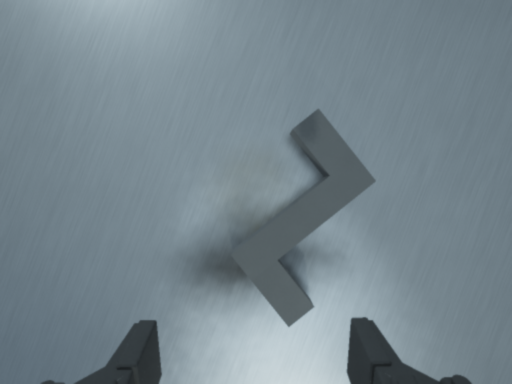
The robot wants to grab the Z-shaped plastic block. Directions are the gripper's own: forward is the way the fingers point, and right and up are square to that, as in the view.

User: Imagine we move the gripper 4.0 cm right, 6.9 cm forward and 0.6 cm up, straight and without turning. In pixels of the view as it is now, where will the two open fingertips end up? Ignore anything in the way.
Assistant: (262, 251) and (385, 250)

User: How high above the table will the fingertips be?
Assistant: 0.6 cm

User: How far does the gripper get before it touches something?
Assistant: About 6.7 cm
